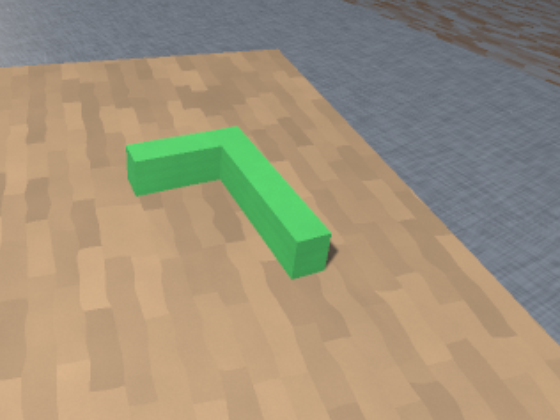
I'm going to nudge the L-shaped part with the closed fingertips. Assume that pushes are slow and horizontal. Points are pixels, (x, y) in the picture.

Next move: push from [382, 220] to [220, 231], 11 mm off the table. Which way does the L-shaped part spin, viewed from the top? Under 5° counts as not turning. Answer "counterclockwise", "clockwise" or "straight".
clockwise
